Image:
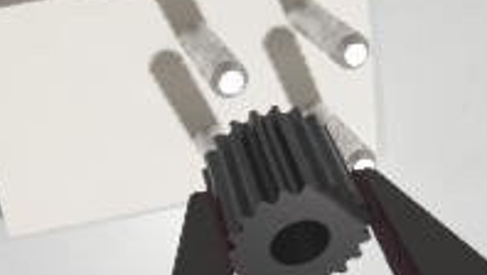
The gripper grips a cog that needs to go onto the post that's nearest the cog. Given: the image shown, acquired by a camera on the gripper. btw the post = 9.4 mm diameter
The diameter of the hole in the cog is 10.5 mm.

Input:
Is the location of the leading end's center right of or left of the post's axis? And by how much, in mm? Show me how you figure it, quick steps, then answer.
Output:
Leading end at [269, 161], post at [231, 82]
Gap along the axis ≈ 40.1 mm
Pushed straight on, it lands at [216, 88]
Its miss has a component of 14.5 px left
Scale that way ≈ 4.21 px/mm
Offset = 14.5 / 4.21 = 3.4 mm
Final answer: Left, 3.4 mm
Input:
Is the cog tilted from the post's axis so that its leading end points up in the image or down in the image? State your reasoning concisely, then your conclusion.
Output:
Leading end at [269, 161]
20 mm back along its center line: [296, 233]
If it were straight, that would be at [305, 211]
The difference has a component of 23.1 px down in the image
At about 5.2 px/mm, that's 23.1 / 5.2 = 4.4 mm
Its back end leans asin(4.4 / 20) = 13° that way, so its leading end points up in the image
Final answer: Up
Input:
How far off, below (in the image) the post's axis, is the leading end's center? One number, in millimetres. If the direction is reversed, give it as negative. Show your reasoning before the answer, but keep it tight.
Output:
Leading end at [269, 161], post at [231, 82]
Gap along the axis ≈ 40.1 mm
Pushed straight on, it lands at [216, 88]
Its miss has a component of 4.7 px down in the image
Scale that way ≈ 4.07 px/mm
Offset = 4.7 / 4.07 = 1.2 mm
Final answer: 1.2
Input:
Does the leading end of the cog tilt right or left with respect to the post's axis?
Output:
Right
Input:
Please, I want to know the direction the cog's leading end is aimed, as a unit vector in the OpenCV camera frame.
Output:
[-0.10, -0.42, 0.90]
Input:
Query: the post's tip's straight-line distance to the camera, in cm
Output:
19.3 cm
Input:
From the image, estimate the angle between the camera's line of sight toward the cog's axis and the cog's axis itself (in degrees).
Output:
41°
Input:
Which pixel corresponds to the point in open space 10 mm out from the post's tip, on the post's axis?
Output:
[243, 97]
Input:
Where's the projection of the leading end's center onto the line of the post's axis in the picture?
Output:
[287, 154]
